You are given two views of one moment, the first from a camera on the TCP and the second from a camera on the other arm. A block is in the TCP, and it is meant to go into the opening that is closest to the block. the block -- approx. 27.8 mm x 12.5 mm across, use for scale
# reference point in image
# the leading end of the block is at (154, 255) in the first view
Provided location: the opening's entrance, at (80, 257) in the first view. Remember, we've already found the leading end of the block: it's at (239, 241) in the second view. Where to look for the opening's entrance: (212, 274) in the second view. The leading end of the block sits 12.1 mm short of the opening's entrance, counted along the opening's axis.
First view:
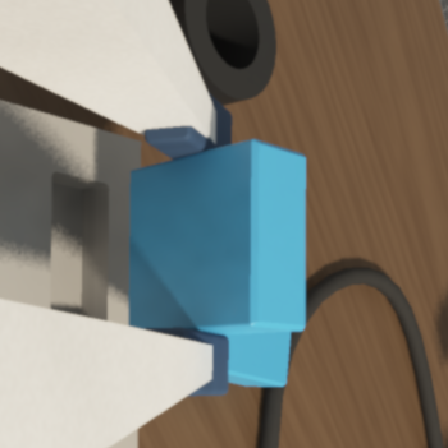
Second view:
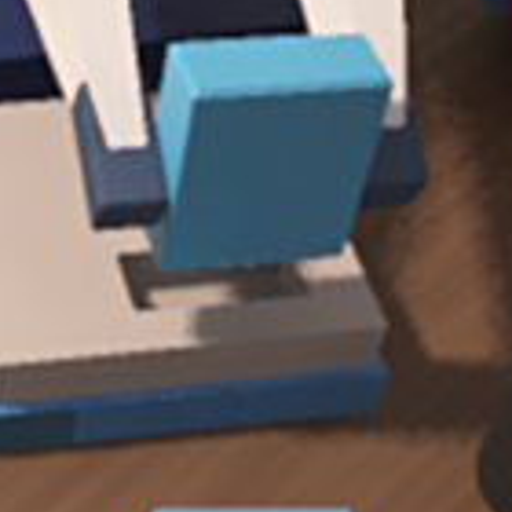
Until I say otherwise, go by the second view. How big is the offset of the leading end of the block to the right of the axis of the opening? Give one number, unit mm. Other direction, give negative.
2.7
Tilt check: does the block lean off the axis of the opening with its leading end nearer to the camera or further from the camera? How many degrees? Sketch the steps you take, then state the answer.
Leading end at (239, 241)
20 mm back along its center line: (267, 120)
If it were straight, that would be at (269, 127)
The difference has a component of 6.1 px further from the camera
At about 4.58 px/mm, that's 6.1 / 4.58 = 1.3 mm
Its rear end leans asin(1.3 / 20) = 4° that way, so its leading end points nearer to the camera
Answer: 4° nearer
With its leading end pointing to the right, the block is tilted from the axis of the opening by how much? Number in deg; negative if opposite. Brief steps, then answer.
Leading end at (239, 241)
20 mm back along its center line: (267, 120)
If it were straight, that would be at (269, 127)
The difference has a component of 3.3 px to the left
At about 7.37 px/mm, that's 3.3 / 7.37 = 0.4 mm
Its rear end leans asin(0.4 / 20) = 1° that way, so its leading end points to the right
Answer: 1
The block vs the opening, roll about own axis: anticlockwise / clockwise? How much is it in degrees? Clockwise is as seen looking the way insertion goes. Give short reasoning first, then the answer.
Across its leading end, its midline runs from (152, 247) to (324, 234)
Matched to the opening, that would run from (153, 248) to (324, 233)
So it's rolled about 0°
Answer: 0°
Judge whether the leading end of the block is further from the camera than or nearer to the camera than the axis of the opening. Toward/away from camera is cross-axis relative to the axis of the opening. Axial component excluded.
nearer
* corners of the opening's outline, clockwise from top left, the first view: (52, 170), (109, 184), (107, 339), (49, 336)
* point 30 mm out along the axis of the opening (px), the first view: (208, 241)
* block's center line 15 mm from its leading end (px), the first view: (215, 246)
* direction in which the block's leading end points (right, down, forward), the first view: [-0.72, 0.02, 0.70]
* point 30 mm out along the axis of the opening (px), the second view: (253, 111)
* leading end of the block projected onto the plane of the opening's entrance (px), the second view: (223, 302)
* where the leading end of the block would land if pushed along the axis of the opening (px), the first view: (106, 261)
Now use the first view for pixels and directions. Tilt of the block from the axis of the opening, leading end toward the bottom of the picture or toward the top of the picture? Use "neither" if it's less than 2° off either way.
neither
